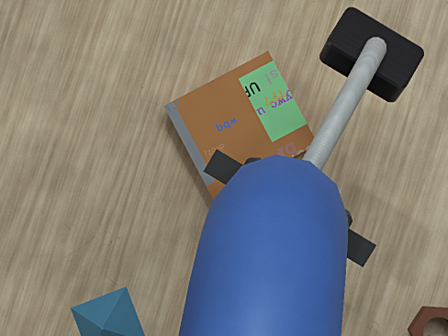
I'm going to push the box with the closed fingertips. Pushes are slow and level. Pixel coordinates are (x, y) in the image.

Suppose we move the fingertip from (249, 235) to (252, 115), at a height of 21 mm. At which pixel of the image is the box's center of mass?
(241, 127)

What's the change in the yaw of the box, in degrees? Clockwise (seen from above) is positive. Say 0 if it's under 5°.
-13
